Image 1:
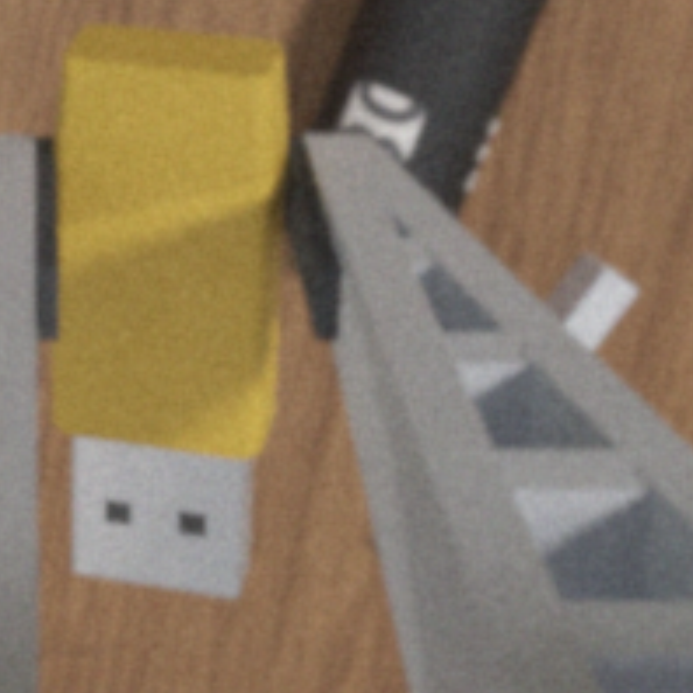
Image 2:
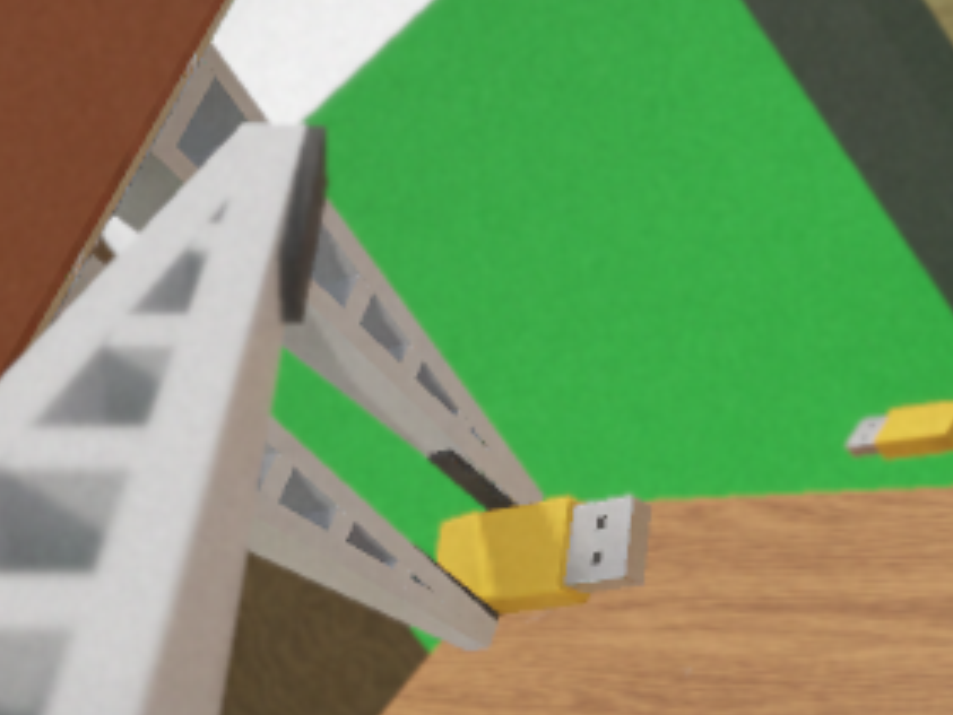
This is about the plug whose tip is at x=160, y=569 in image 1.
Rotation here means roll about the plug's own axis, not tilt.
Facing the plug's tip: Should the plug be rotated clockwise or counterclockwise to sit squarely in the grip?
clockwise
